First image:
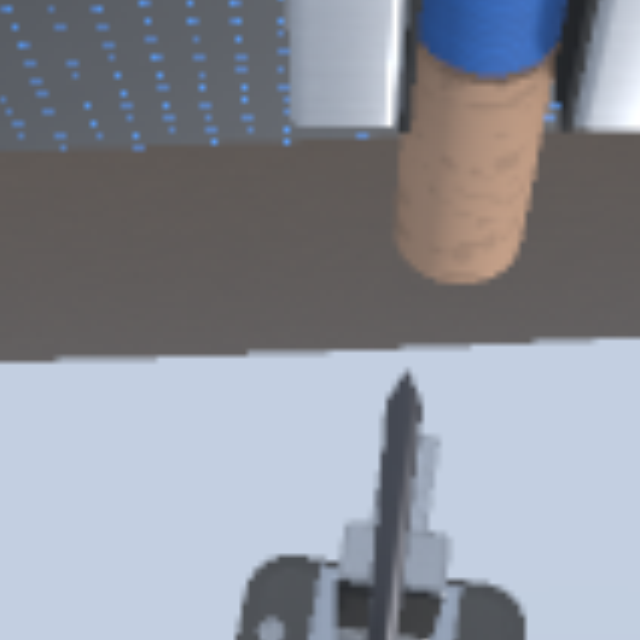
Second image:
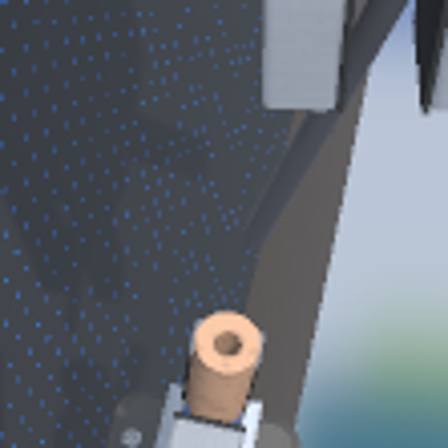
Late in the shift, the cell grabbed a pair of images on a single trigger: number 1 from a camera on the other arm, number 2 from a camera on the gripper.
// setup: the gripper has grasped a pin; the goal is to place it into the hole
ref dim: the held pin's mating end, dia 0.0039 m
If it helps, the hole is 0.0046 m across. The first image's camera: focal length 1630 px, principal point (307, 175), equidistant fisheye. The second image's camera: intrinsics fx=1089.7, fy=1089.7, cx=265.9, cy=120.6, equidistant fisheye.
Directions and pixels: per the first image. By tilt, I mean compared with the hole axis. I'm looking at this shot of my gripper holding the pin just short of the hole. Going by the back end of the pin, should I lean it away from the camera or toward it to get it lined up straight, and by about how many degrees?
Away from the camera, 9°
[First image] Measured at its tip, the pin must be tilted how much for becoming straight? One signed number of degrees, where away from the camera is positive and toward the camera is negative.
-9°
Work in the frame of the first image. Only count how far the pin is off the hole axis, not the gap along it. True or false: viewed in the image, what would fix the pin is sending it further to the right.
True
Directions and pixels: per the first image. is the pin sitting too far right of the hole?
no
